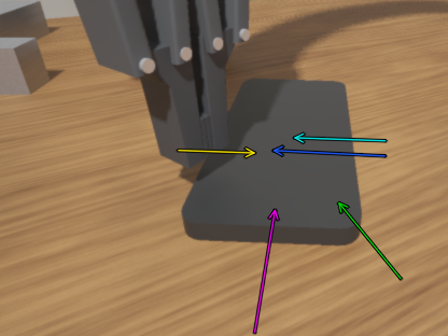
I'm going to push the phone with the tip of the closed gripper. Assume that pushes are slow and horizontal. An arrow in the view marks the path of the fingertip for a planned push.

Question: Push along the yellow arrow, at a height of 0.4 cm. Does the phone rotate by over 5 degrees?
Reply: Yes
